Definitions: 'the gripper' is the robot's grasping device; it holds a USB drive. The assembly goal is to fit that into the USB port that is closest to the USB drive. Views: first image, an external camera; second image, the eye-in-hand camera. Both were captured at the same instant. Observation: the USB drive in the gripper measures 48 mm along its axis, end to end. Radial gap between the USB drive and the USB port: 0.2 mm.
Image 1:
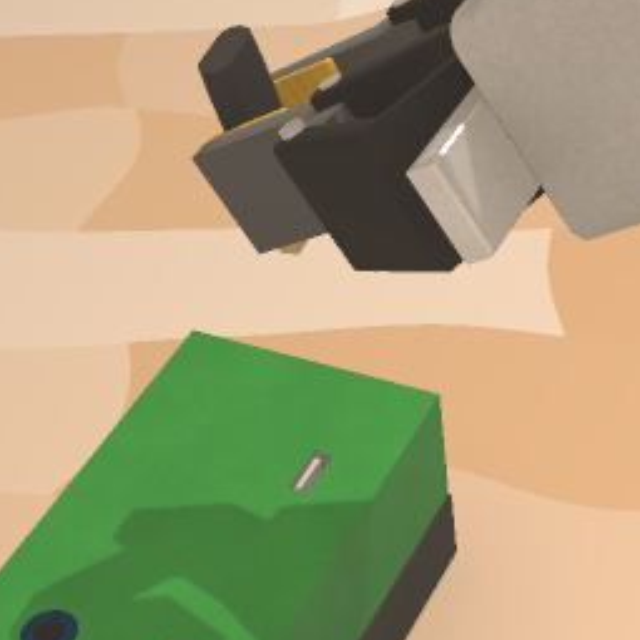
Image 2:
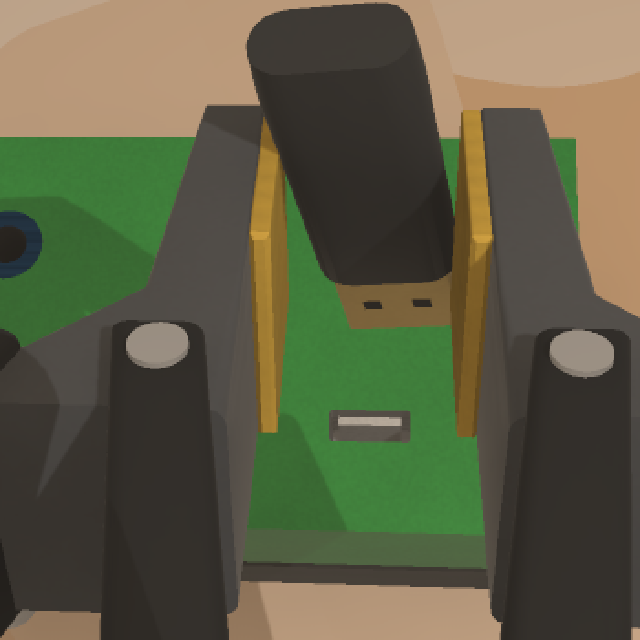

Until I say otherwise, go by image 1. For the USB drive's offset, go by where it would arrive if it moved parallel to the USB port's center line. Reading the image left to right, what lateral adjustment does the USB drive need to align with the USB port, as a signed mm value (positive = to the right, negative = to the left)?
-5 mm
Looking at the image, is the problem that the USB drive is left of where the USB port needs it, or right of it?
It's right of it.
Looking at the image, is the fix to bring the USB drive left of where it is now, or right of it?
The fix is to bring it left.
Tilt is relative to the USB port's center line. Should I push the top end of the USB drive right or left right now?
Right
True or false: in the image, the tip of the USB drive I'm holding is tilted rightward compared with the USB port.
True
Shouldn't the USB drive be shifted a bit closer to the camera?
Yes
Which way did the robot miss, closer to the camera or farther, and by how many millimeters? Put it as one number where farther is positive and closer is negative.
+3 mm
